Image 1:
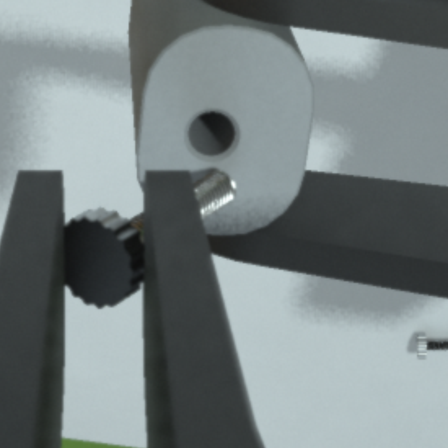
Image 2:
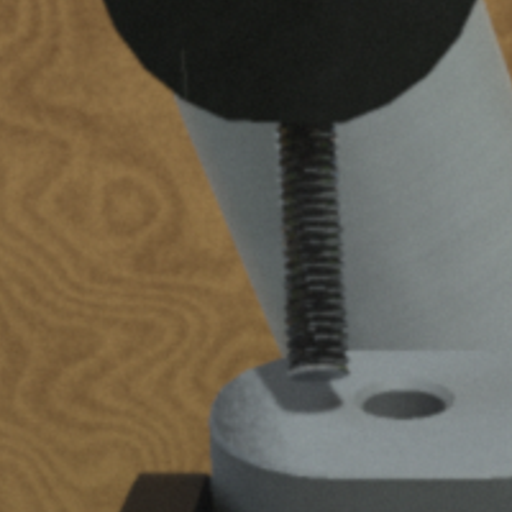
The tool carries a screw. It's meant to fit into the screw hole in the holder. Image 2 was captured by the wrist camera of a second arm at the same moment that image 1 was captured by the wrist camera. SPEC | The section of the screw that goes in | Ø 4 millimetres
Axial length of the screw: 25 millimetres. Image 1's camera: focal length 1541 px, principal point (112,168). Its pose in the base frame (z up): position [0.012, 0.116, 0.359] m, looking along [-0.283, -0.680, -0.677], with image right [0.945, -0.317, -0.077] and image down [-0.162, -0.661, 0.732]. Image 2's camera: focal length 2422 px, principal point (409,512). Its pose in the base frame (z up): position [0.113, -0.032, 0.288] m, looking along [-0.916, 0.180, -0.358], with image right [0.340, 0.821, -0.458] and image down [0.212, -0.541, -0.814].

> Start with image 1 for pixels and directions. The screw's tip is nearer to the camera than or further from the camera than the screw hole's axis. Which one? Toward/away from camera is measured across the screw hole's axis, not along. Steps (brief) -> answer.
Image 1: tip at (221,187), screw hole at (212,135)
Image 2: tip at (319,376), screw hole at (404,398)
Let g be the gap along the axis, d the offset away from image 1's camera, and s the offset to the right in image 1
s ≈ -0.1 mm
In image 1 it looks 5.8 mm out along the axis: 0.33 g + 0.94 d = 5.8
In image 2 it looks 1.4 mm out along the axis: 0.92 g - 0.12 d - 0.38 s = 1.4
Solving: g = 2.2 mm, d = 5.4 mm
Final answer: further
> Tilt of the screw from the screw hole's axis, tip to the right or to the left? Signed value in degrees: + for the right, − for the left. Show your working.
Tip at (221,187)
20 mm back along its center line: (121,245)
If it were straight, that would be at (236,259)
The difference has a component of 111.1 px to the left
At about 10.01 px/mm, that's 111.1 / 10.01 = 11.1 mm
Its tail end leans asin(11.1 / 20) = 34° that way, so its tip points to the right
Final answer: 34
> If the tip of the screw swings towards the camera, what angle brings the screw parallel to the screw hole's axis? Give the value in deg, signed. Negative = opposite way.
8
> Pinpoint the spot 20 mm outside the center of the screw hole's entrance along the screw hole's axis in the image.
(225,201)
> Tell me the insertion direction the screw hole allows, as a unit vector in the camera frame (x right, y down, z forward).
[-0.01, -0.35, 0.94]
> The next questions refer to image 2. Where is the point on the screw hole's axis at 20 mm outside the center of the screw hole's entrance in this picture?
(403,83)
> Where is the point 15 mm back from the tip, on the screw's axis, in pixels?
(307,137)
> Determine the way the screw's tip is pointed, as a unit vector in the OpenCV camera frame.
[0.05, 0.99, -0.14]
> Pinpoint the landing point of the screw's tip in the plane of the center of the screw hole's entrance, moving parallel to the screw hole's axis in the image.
(319,408)
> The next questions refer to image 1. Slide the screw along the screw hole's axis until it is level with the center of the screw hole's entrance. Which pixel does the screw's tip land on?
(220,180)
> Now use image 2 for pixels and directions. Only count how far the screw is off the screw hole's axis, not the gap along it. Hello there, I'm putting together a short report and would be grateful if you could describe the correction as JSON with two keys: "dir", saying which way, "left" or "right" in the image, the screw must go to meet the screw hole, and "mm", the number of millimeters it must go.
{"dir": "right", "mm": 5.2}
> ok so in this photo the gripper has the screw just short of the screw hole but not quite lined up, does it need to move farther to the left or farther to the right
farther to the right
